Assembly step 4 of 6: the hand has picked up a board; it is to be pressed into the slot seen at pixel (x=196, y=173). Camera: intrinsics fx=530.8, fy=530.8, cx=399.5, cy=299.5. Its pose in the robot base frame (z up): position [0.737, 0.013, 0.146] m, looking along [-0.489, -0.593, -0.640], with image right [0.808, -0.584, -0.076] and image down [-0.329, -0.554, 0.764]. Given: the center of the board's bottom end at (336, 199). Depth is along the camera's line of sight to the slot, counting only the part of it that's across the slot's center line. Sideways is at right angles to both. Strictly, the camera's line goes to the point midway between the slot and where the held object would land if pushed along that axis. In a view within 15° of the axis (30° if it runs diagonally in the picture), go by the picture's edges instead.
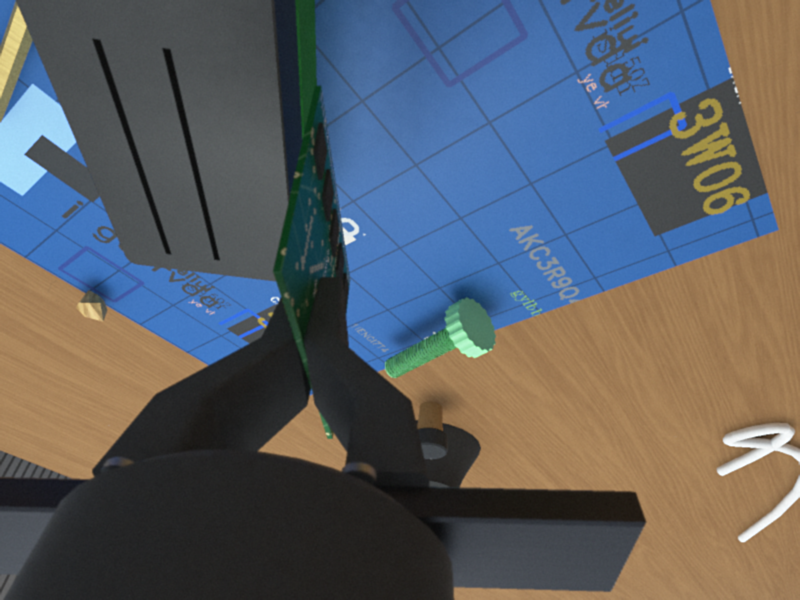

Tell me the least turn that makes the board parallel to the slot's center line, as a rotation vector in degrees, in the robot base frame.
[-4, -1, 0]

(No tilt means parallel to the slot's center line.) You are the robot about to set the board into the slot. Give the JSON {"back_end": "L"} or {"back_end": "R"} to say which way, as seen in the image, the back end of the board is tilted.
{"back_end": "R"}

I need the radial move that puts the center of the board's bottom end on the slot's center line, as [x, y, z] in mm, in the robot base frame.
[-30.9, 29.4, 0.0]

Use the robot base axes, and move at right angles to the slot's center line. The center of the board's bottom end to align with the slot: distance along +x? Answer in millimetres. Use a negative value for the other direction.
-30.9

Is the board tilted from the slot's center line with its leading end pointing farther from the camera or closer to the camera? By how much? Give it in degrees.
Closer, 1.3 degrees

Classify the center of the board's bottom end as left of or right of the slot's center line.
Right

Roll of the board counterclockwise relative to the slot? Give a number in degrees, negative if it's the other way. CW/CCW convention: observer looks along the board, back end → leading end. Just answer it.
6.7

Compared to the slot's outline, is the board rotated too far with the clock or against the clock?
against
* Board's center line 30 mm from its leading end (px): (324, 275)
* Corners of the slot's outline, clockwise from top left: (163, 52), (171, 53), (219, 258), (213, 257)
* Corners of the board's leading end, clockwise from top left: (316, 90), (322, 90), (350, 275), (345, 275)
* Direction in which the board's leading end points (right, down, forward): [0.03, -0.80, 0.60]
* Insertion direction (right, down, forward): [0.08, -0.76, 0.64]
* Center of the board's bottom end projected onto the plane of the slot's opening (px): (337, 195)
